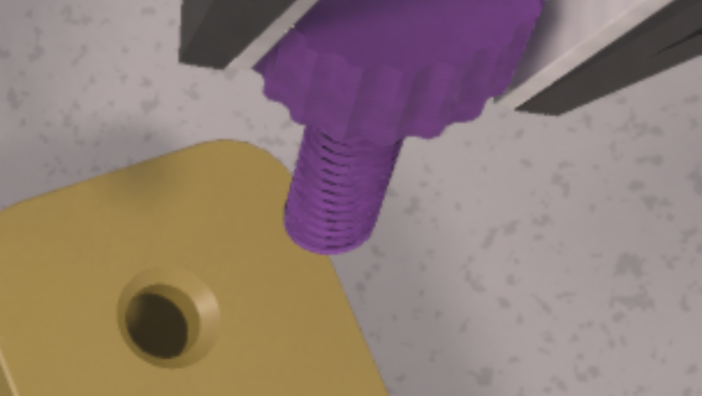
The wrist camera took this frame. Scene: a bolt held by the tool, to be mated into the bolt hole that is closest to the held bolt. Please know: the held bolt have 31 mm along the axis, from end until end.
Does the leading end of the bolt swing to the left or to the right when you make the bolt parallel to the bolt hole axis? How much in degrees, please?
17° left

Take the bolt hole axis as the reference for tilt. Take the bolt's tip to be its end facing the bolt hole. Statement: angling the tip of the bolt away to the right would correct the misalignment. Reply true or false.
false

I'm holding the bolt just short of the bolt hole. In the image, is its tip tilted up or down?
Down

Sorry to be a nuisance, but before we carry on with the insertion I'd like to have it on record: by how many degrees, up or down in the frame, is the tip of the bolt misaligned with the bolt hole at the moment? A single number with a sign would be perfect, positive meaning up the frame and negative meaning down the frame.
-15°

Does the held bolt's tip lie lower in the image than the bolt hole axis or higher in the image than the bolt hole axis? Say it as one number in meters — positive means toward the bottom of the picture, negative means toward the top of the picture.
0.0003

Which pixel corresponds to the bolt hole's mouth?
(168, 317)

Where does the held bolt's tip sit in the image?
(327, 220)

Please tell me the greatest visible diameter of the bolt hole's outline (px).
79

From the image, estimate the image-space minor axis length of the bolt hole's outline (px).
72

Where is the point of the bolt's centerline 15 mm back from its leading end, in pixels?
(360, 112)

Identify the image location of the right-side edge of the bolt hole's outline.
(206, 317)

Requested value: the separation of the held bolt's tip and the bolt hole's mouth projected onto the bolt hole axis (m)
0.0313

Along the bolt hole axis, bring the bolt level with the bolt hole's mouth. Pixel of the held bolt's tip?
(186, 320)
